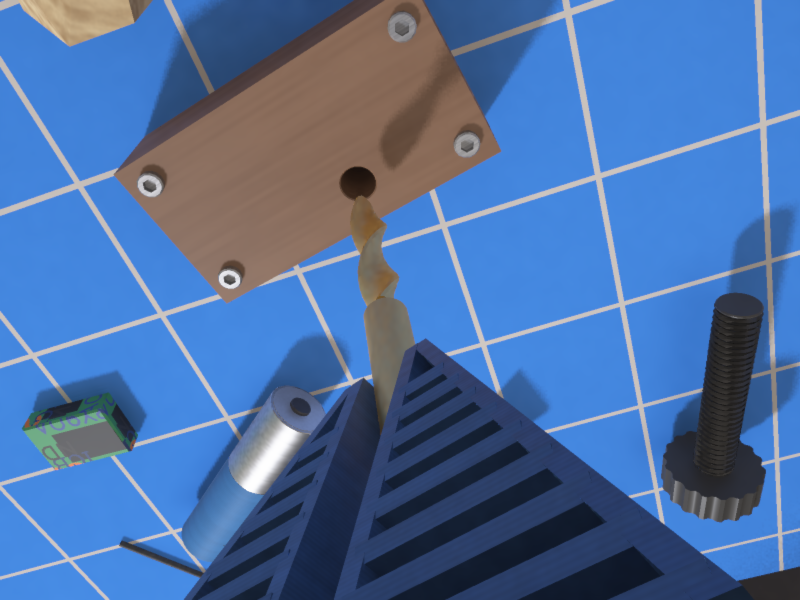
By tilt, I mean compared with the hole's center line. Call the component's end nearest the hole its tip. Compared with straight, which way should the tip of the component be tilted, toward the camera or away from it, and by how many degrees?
Away from the camera, 3°
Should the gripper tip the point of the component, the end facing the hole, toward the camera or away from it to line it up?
Away from it
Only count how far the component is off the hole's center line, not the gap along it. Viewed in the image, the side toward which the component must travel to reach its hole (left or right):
Left
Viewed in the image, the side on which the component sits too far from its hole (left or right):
Right
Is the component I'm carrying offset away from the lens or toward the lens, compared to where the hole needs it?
It's offset away from the lens.
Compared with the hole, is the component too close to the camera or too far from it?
Too far
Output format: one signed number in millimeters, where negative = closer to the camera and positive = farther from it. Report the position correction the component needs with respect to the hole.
-2.3
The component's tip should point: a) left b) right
b
